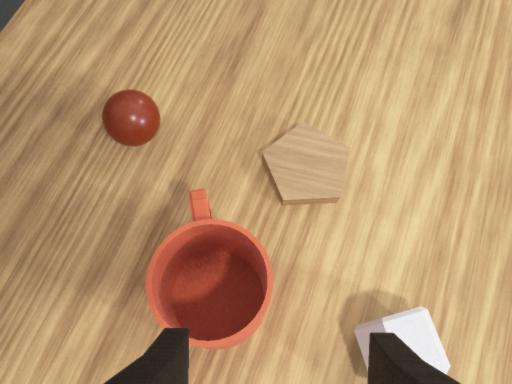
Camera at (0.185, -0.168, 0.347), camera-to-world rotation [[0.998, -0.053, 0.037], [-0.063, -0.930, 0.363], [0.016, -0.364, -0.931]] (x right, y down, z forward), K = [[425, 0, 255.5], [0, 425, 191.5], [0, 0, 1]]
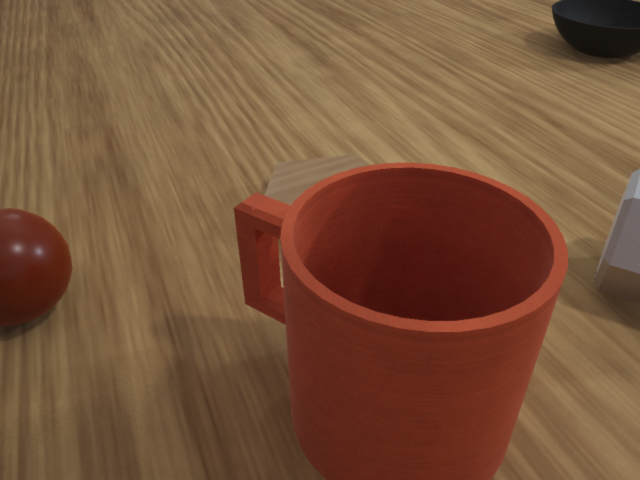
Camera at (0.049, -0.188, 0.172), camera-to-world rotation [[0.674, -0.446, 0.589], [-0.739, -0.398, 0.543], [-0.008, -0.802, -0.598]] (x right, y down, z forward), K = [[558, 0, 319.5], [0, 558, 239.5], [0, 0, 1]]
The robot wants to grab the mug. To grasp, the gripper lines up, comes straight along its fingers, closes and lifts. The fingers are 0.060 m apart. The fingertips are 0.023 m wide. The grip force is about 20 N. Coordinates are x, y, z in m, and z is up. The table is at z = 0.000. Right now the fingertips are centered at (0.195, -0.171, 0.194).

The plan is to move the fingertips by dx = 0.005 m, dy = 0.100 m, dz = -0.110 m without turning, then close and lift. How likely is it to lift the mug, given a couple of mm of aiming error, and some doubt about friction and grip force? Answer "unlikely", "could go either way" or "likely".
unlikely

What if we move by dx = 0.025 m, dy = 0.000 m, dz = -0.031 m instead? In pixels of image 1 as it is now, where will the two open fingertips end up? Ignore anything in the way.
(260, 356) and (408, 359)
